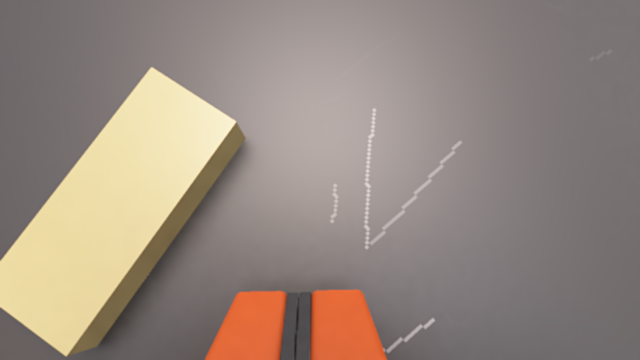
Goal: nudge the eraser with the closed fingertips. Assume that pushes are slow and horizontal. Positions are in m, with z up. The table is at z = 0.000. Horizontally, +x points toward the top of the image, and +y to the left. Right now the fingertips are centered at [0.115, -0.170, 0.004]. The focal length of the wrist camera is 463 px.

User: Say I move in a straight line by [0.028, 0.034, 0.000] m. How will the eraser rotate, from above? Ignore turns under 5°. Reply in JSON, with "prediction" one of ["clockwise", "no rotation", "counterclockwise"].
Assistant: {"prediction": "counterclockwise"}
